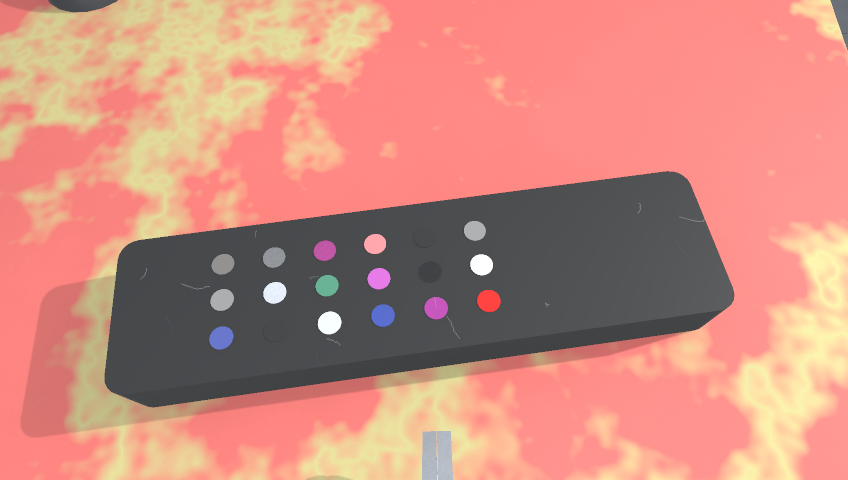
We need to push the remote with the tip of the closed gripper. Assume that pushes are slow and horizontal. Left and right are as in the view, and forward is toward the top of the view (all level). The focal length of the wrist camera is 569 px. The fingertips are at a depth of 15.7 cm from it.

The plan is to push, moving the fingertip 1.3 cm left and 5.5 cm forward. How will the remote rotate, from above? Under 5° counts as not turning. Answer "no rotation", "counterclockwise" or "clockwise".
clockwise

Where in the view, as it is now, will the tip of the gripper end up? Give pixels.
[393, 272]

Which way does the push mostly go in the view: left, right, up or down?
up

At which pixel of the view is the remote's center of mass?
[418, 285]
